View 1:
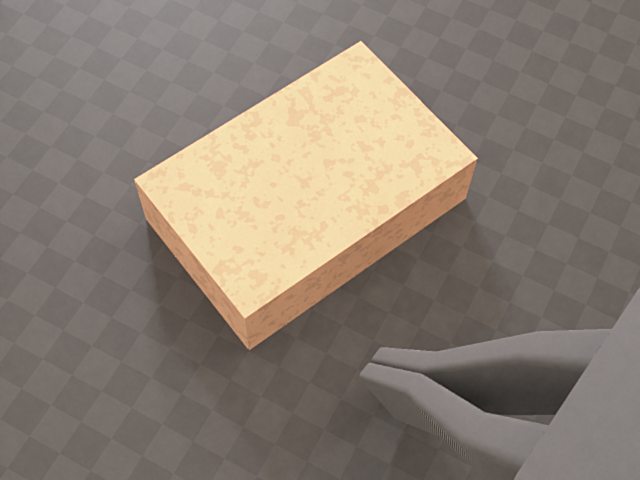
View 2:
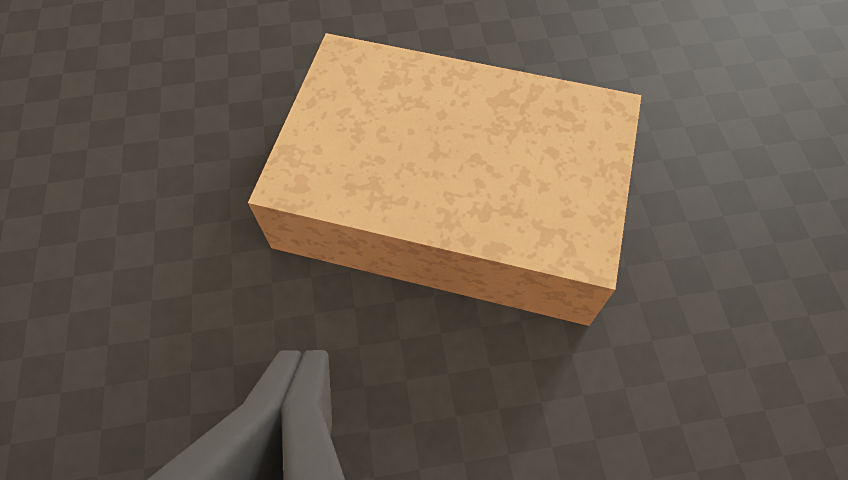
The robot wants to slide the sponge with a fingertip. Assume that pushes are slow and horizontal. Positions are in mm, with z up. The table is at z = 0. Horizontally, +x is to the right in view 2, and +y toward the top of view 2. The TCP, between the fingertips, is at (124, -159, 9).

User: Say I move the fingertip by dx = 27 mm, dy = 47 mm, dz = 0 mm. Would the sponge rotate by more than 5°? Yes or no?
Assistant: No

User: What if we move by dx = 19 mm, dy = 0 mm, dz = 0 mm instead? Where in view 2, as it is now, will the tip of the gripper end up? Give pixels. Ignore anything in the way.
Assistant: (382, 389)

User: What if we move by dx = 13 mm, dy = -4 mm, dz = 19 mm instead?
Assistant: (345, 388)
